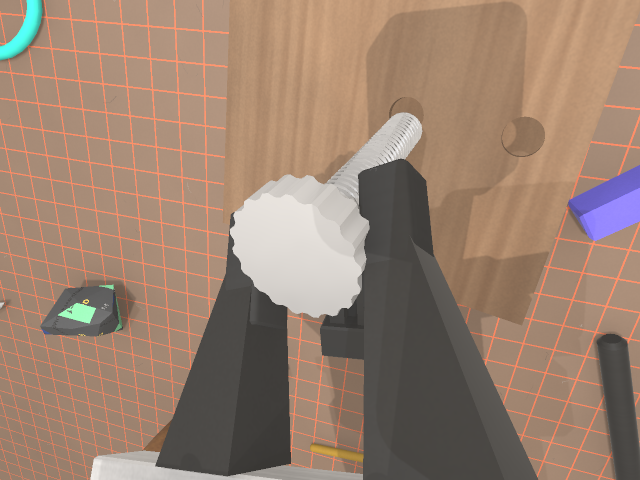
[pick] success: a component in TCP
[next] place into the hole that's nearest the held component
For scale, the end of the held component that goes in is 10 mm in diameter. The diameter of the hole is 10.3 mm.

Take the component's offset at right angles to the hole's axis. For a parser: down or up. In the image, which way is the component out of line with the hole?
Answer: down
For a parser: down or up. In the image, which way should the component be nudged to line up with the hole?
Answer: up
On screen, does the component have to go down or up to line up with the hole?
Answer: Up
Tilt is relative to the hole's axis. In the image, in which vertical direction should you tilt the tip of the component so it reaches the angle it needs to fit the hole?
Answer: Down
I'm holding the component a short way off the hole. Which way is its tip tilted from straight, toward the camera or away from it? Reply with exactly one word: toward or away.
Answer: toward
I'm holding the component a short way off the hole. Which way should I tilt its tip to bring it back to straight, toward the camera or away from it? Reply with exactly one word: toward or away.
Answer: away
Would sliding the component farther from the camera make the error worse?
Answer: No
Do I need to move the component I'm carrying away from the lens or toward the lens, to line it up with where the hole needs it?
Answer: I need to move it away from the lens.
